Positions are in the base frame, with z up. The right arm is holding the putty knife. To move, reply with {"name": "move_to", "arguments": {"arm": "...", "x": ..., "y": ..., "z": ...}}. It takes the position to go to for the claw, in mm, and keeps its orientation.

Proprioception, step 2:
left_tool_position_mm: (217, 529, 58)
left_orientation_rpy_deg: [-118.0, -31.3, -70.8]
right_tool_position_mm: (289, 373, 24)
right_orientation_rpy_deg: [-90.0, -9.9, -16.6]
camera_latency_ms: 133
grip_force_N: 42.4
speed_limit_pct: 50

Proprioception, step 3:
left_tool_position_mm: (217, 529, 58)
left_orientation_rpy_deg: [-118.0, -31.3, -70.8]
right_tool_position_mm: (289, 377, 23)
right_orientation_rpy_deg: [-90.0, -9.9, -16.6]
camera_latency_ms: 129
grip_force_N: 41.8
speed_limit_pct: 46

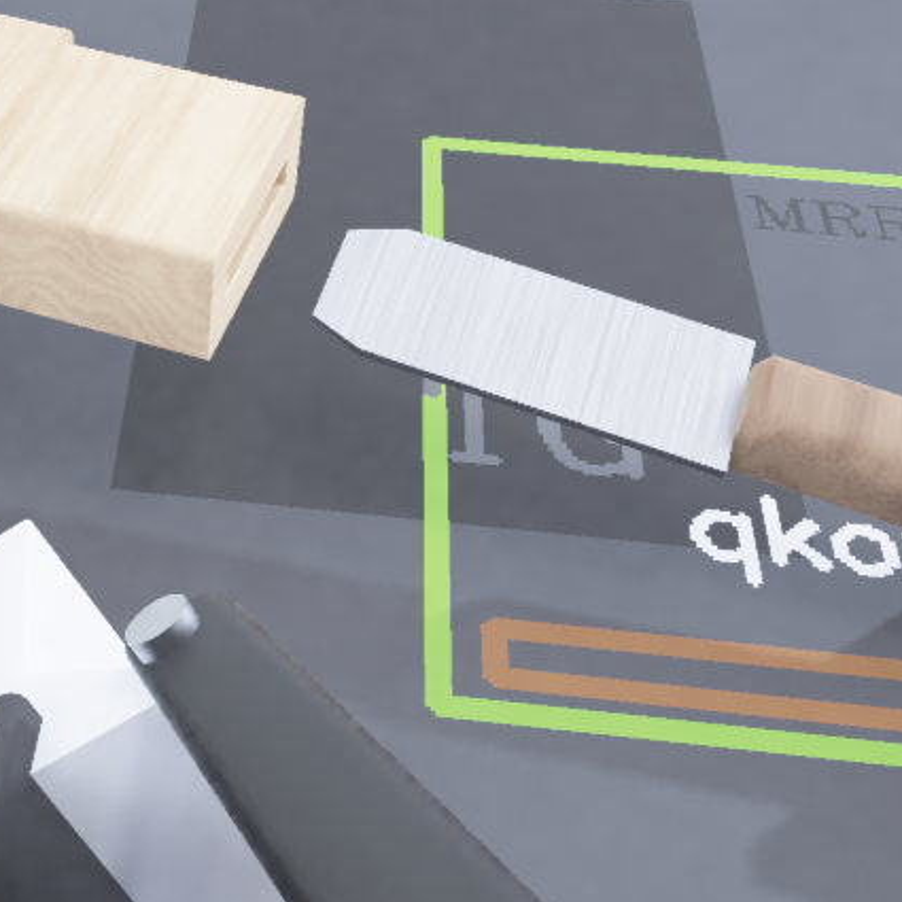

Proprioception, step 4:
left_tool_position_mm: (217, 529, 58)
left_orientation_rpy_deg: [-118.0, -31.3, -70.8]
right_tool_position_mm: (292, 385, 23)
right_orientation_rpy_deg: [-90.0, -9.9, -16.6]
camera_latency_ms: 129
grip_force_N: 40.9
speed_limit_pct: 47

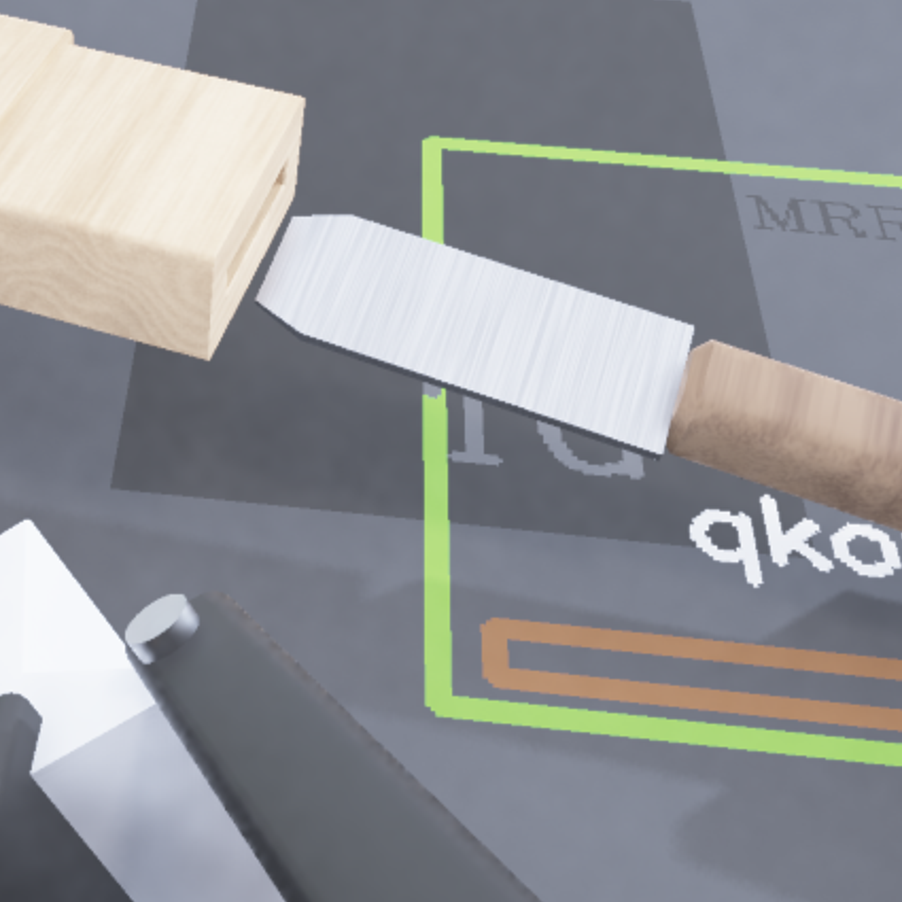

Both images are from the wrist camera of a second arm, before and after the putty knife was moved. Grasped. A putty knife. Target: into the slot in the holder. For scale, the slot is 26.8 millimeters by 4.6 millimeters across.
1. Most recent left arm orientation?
[-118.0, -31.3, -70.8]
